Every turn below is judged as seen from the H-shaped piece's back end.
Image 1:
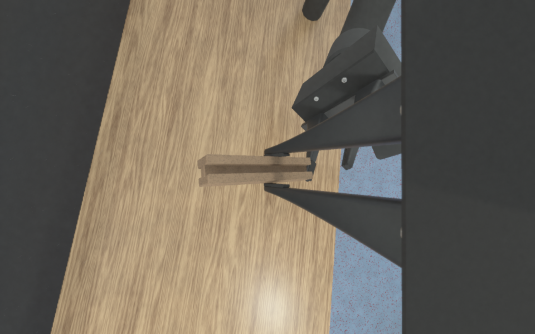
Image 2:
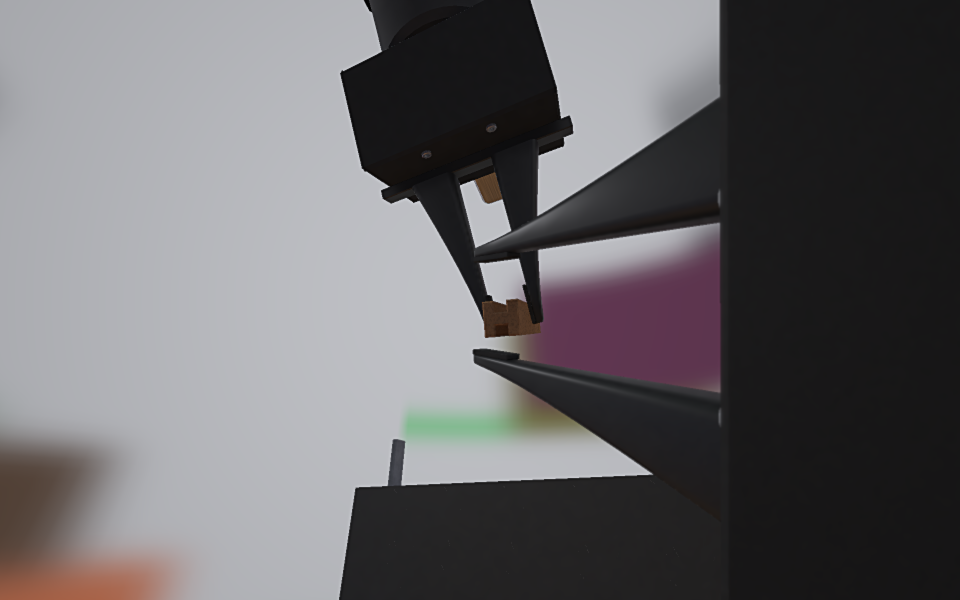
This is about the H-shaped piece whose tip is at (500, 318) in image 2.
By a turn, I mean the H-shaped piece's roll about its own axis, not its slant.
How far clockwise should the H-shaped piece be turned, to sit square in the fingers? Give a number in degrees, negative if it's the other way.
10
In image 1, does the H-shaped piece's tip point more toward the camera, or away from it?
Away
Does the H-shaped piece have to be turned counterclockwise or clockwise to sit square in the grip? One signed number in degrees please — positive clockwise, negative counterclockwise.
10
